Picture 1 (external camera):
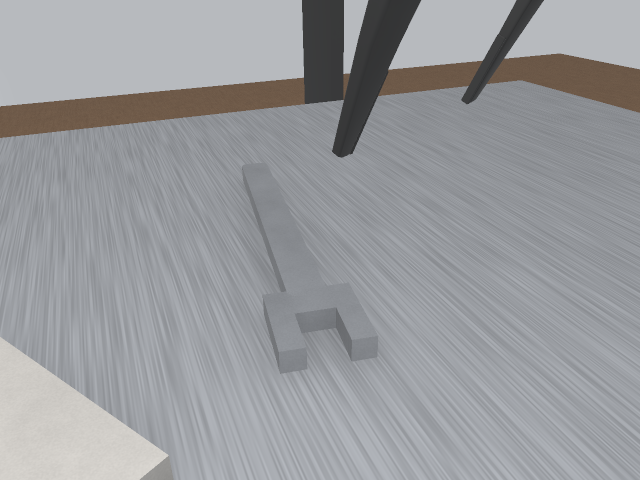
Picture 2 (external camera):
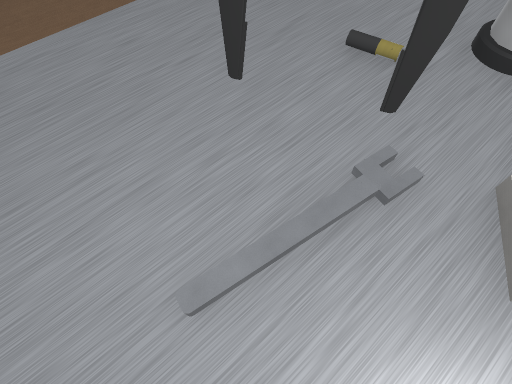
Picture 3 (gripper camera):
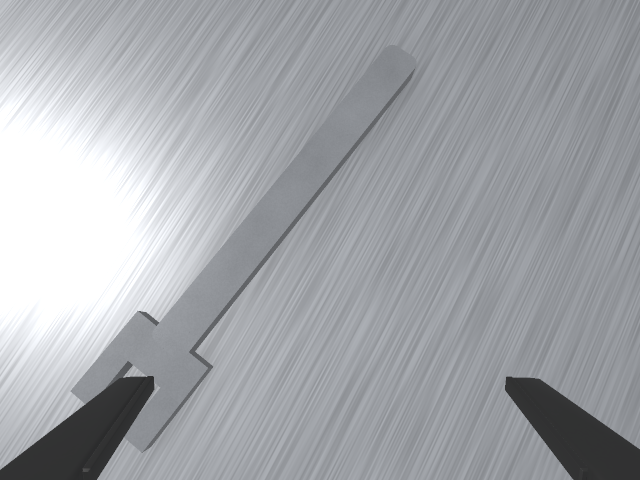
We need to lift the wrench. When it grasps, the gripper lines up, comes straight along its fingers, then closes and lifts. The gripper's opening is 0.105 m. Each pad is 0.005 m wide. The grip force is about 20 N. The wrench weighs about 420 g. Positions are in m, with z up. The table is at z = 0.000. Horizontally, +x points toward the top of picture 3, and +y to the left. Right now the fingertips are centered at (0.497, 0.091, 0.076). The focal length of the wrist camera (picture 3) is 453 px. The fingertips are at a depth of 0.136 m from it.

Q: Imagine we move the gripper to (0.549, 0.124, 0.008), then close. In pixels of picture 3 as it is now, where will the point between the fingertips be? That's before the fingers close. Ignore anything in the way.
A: (253, 253)

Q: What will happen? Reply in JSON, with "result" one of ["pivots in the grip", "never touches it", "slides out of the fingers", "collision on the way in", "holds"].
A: {"result": "slides out of the fingers"}
